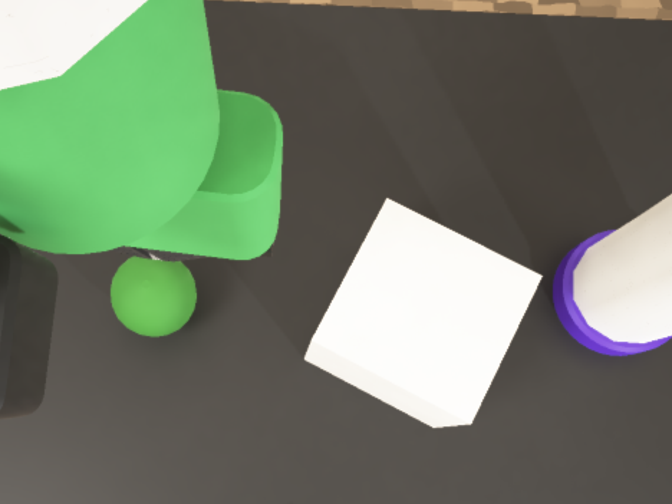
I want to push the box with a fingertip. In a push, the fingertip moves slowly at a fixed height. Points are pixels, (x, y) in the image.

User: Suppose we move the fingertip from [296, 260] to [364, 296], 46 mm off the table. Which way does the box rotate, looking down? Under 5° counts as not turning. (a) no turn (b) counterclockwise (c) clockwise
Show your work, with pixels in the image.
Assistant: In the image, it goes mostly right.
The center of mass is at [412, 321].
The push's line passes through the center of mass.
Pushing right, through the center of mass, slides it with almost no turn.
Answer: a
